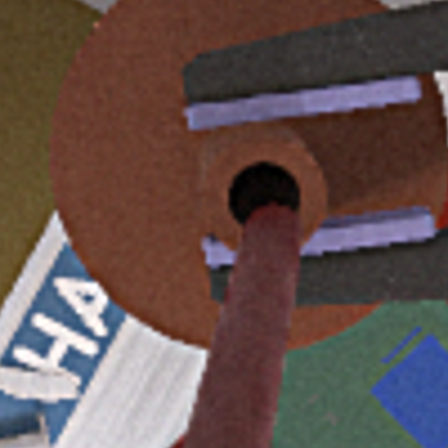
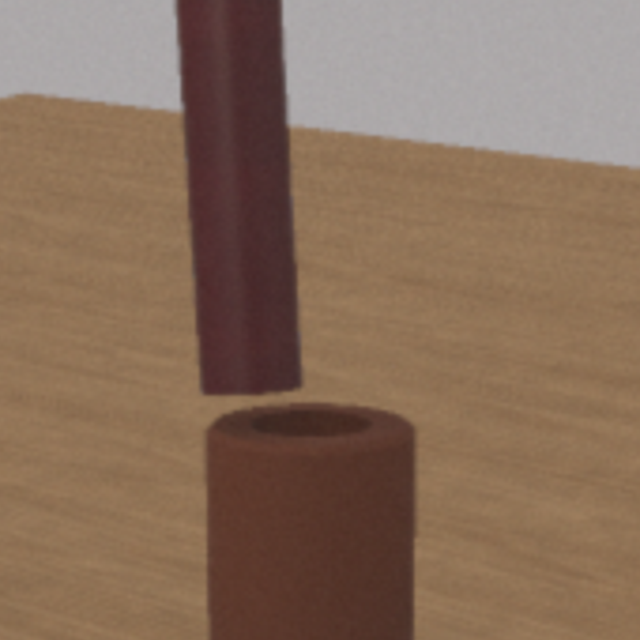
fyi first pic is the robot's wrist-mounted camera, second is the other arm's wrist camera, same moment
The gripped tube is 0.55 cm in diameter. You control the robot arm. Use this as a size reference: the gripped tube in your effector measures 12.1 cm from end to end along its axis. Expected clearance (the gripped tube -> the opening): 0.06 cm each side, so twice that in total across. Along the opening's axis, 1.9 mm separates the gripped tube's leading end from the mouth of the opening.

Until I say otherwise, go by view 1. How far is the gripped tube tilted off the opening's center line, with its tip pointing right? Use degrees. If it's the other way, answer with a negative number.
+4.7

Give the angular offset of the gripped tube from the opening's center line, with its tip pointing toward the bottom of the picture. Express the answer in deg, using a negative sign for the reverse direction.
-3.8

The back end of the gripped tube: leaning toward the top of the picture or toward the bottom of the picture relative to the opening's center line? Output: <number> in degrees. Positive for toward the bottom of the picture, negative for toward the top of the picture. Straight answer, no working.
+3.8

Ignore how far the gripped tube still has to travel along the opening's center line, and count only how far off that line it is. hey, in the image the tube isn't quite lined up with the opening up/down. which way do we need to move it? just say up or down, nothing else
up

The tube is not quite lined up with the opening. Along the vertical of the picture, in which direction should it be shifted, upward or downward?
Upward

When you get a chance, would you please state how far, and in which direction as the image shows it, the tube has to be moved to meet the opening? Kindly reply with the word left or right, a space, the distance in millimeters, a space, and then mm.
left 1 mm

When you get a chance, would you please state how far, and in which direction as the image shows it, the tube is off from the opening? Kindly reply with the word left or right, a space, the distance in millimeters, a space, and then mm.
right 1 mm
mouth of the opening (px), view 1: (264, 198)
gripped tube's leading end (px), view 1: (273, 234)
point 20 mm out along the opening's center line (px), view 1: (273, 224)
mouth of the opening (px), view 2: (310, 423)
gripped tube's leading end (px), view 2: (251, 389)
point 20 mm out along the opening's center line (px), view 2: (310, 39)
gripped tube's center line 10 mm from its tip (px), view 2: (240, 199)
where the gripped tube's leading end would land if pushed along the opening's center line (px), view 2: (252, 425)
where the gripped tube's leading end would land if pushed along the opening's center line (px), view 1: (272, 232)

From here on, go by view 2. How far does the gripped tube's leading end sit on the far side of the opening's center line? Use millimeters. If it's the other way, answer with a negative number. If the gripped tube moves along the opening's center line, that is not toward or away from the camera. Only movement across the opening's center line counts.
0

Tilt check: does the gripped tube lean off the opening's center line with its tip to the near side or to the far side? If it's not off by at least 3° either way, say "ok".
near side

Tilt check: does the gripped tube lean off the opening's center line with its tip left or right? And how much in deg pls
3.1° right

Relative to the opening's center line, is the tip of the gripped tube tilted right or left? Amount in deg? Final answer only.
3.1° right
